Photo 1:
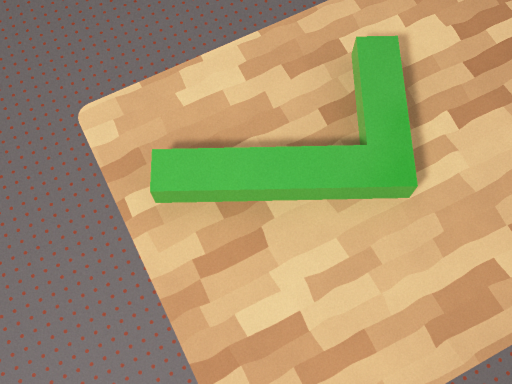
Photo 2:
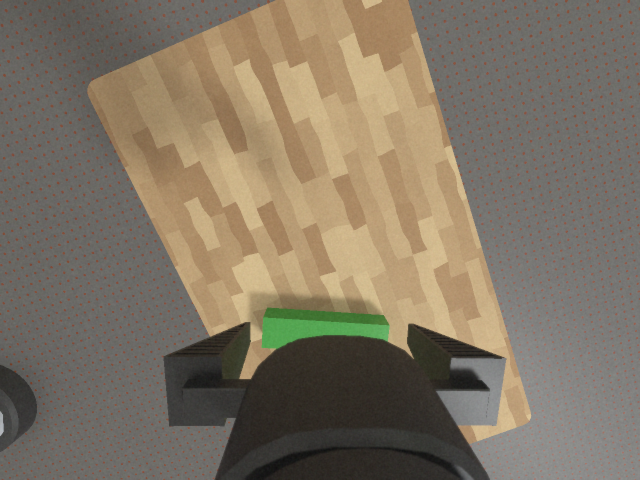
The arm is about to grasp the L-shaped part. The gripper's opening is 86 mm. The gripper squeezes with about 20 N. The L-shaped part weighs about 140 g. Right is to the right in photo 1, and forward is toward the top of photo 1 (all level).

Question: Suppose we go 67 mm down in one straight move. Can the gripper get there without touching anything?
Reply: Yes
